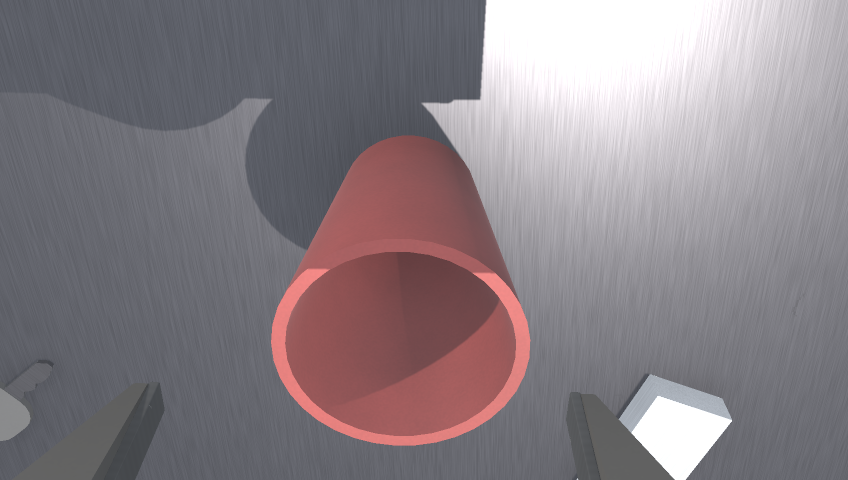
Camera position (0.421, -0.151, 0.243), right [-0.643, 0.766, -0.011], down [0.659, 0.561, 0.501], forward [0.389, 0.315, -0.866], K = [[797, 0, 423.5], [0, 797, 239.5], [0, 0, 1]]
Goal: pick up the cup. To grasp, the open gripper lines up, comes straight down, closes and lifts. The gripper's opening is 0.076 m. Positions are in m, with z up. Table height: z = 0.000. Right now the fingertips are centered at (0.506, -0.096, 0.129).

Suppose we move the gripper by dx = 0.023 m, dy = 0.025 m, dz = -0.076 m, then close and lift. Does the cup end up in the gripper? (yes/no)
yes

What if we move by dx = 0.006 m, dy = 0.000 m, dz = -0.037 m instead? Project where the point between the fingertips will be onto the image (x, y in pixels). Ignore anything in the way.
(360, 307)

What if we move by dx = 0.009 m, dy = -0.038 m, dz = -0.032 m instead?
(208, 233)
